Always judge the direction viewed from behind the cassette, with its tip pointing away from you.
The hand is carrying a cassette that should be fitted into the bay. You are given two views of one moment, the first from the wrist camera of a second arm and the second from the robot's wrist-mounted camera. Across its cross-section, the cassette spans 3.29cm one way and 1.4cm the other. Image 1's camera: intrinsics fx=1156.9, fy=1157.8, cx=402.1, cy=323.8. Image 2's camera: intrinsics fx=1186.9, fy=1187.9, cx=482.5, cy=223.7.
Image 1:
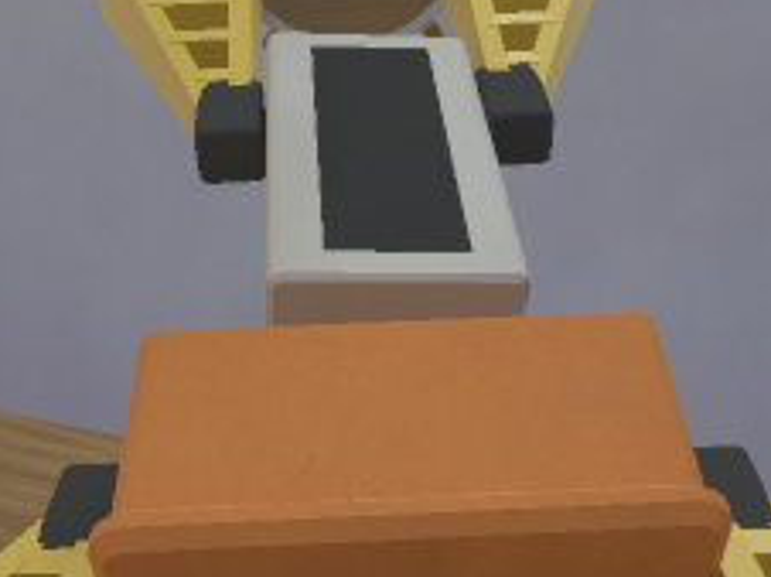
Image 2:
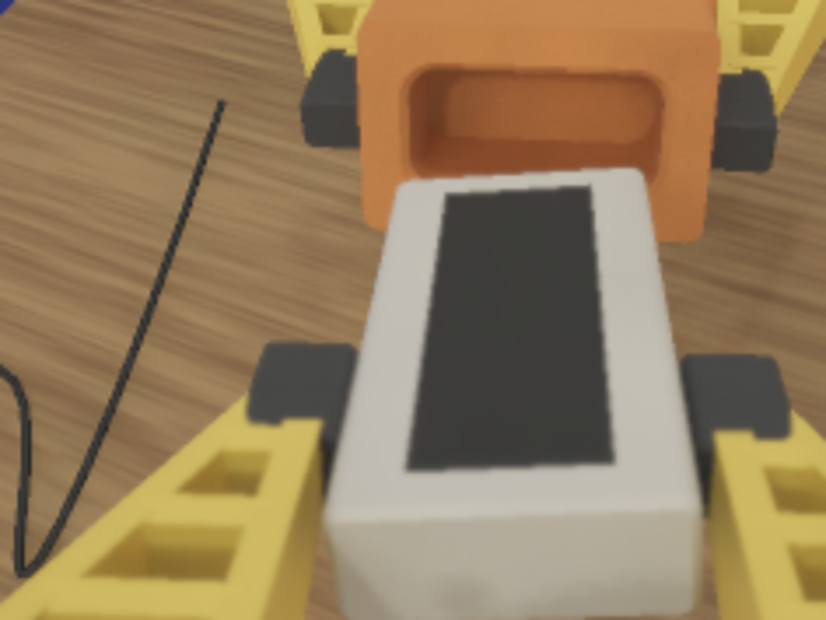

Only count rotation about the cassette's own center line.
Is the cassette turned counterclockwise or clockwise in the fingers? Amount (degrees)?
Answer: 5 degrees counterclockwise
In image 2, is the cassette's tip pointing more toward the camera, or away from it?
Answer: Away
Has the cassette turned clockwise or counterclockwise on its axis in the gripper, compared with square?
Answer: Counterclockwise
